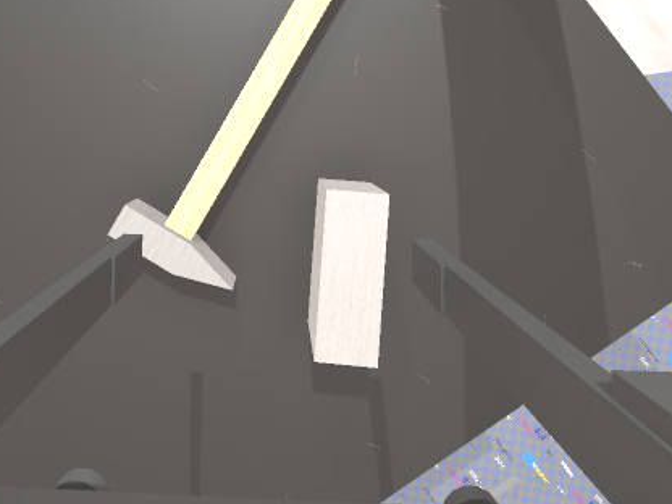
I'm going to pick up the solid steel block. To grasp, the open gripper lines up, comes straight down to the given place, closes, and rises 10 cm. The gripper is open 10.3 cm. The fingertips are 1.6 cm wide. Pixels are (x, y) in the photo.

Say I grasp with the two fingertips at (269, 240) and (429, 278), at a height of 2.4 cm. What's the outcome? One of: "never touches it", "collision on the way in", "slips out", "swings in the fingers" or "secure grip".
secure grip
